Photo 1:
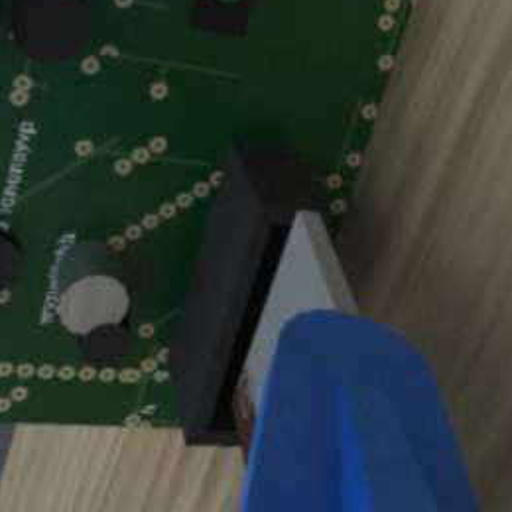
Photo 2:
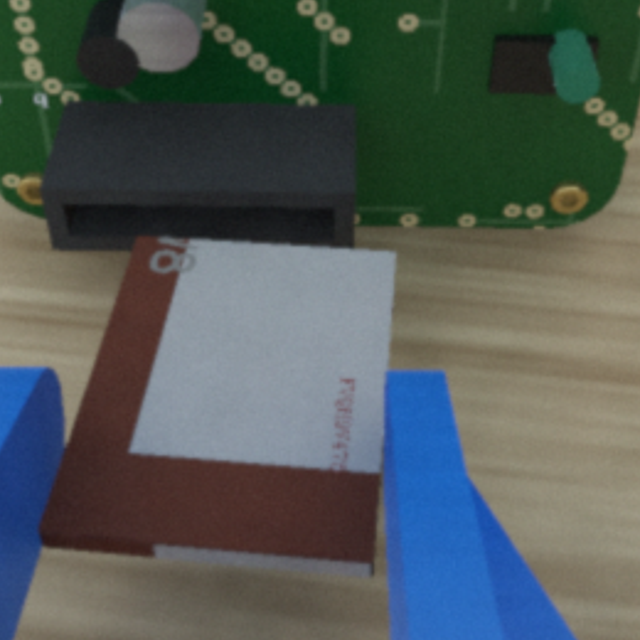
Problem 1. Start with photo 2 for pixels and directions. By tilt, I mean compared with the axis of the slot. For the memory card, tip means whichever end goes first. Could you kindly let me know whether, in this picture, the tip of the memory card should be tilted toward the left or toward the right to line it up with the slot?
The tip should be tilted toward the left.

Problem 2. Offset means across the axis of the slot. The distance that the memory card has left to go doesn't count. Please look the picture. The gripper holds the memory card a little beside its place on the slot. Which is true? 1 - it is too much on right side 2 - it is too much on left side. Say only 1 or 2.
1

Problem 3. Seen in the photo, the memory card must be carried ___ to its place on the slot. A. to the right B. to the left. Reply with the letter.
B

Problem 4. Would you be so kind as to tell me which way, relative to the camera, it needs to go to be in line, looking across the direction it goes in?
Away from the camera

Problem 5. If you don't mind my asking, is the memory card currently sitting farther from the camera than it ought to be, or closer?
closer
